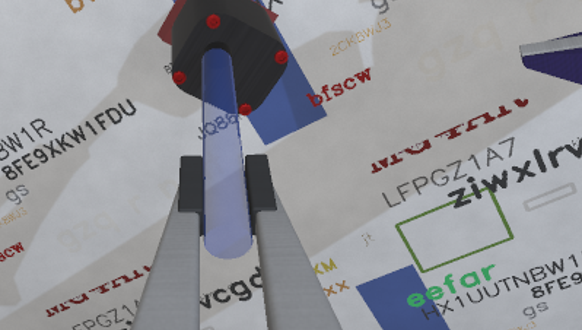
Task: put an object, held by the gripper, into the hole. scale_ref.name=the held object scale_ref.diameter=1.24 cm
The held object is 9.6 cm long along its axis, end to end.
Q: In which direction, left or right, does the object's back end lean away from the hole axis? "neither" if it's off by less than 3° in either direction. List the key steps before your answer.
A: Tip at (216, 60)
50 mm back along its center line: (221, 133)
If it were straight, that would be at (229, 125)
The difference has a component of 9.5 px left
At about 3.06 px/mm, that's 9.5 / 3.06 = 3.1 mm
Its back end leans asin(3.1 / 50) = 4° that way, so its tip points right
=> left

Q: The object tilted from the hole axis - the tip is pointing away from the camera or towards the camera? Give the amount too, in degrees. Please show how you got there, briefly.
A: Tip at (216, 60)
50 mm back along its center line: (221, 133)
If it were straight, that would be at (229, 125)
The difference has a component of 7.2 px away from the camera
At about 2.58 px/mm, that's 7.2 / 2.58 = 2.8 mm
Its back end leans asin(2.8 / 50) = 3° that way, so its tip points towards the camera
=> 3° towards

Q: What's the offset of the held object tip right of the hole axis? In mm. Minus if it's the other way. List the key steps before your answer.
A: Tip at (216, 60), hole at (217, 55)
Gap along the axis ≈ 7.7 mm
Pushed straight in, it lands at (215, 53)
Its miss has a component of 1.6 px left
Scale that way ≈ 2.35 px/mm
Offset = 1.6 / 2.35 = 0.7 mm
=> -0.7

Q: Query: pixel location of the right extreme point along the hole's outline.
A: (232, 52)

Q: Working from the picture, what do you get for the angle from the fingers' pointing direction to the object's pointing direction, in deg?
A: 0

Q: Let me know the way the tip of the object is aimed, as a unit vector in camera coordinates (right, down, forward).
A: [0.00, -0.51, 0.86]

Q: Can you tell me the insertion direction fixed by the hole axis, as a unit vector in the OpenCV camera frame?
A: [-0.05, -0.45, 0.89]

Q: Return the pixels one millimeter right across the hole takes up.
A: 2.3
